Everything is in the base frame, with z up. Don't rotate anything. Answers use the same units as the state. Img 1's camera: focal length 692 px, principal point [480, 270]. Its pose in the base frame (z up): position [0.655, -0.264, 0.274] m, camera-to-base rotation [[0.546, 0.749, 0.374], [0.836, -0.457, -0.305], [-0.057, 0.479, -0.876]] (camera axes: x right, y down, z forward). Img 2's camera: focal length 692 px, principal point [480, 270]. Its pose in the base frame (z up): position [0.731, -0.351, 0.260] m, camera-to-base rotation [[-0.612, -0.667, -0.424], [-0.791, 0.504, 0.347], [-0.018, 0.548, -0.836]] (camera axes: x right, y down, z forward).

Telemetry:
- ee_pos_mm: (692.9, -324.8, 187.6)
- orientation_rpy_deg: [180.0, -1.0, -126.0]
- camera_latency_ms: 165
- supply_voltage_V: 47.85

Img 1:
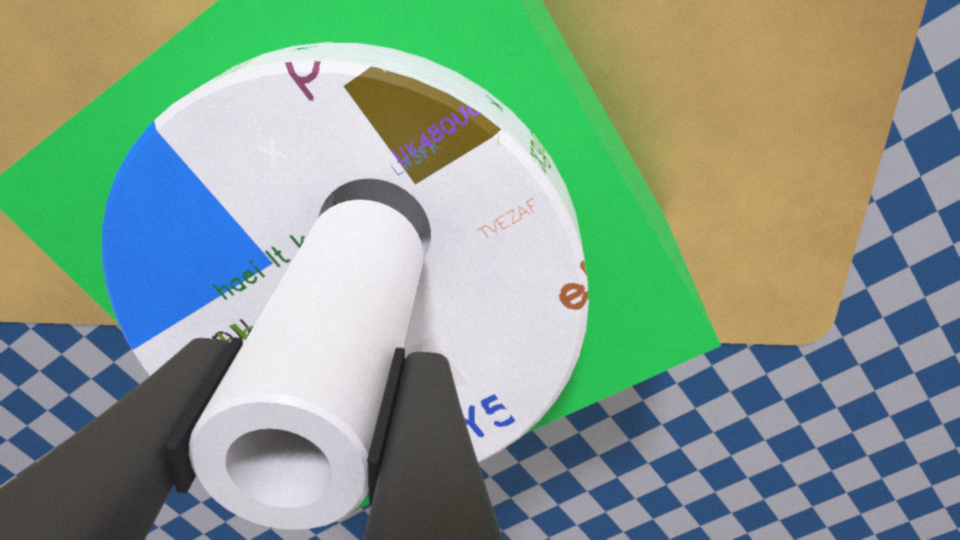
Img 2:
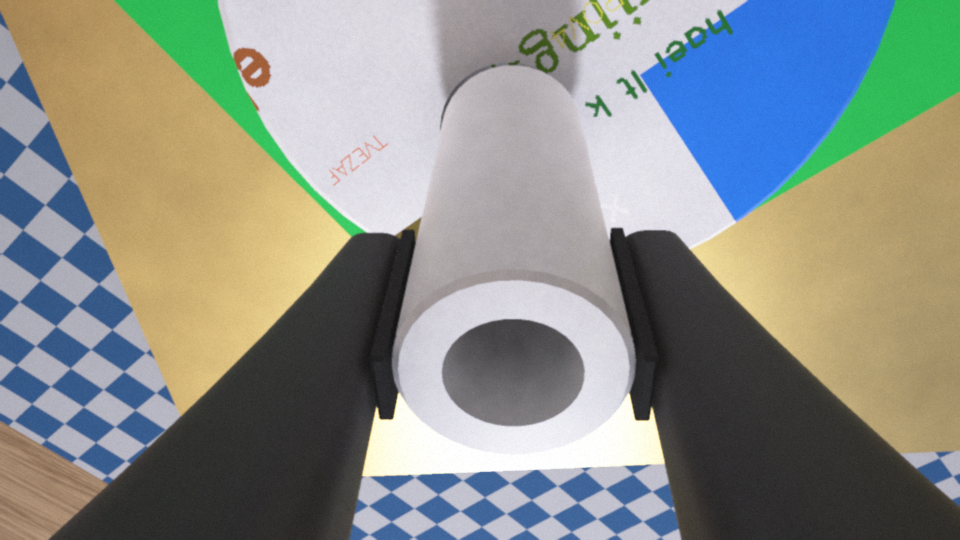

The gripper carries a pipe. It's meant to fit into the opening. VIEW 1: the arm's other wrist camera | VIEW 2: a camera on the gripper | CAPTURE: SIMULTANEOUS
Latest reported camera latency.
165 ms
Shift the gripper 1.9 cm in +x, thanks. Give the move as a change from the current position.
(19.0, 0.0, 0.0)
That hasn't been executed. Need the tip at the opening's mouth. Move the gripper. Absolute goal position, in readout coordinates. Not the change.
(691.8, -323.3, 181.1)
